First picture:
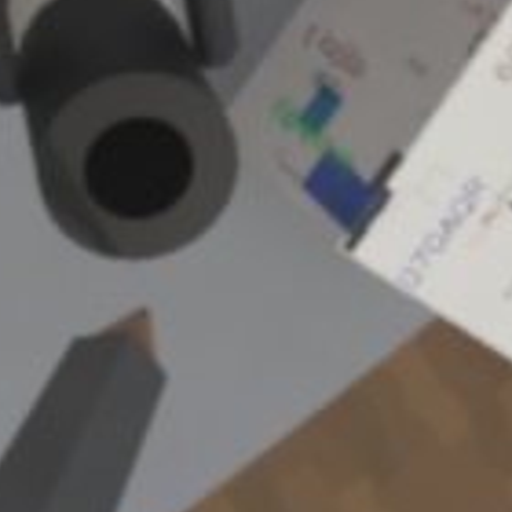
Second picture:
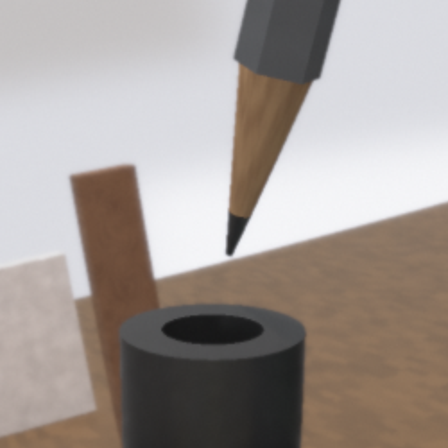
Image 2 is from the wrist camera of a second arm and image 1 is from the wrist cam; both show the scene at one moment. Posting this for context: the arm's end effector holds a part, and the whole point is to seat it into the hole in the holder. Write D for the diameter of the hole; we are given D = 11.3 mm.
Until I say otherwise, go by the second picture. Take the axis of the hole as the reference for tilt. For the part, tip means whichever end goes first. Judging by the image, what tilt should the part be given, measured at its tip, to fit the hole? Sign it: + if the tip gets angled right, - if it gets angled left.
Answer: 13°
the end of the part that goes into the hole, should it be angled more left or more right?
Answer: right
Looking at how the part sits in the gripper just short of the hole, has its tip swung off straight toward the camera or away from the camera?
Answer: Its tip has swung 15° away from the camera.
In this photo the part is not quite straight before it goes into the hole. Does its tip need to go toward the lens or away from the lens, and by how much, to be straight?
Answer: Toward the lens, 15°
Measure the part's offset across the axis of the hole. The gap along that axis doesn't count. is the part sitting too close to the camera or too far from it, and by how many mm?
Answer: too far from the camera, 13.2 mm
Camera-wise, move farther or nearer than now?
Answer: Nearer
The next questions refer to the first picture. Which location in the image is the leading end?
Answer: x=144, y=311
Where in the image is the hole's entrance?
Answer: x=138, y=168
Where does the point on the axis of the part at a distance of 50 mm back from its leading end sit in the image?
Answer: x=60, y=485
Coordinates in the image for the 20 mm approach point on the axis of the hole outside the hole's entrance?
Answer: x=168, y=255
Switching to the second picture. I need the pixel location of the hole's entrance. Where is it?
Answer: x=212, y=328
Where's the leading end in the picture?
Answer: x=228, y=254
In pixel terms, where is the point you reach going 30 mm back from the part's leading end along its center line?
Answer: x=289, y=19
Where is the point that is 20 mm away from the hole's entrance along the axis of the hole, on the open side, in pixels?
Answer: x=213, y=146
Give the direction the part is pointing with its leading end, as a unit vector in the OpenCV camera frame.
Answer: [-0.20, 0.90, 0.39]
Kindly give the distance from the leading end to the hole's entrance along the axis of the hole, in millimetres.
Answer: 5.4 mm
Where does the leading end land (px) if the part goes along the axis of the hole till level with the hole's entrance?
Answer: x=228, y=297
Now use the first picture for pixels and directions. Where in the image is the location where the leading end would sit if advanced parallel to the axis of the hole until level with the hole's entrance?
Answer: x=137, y=287
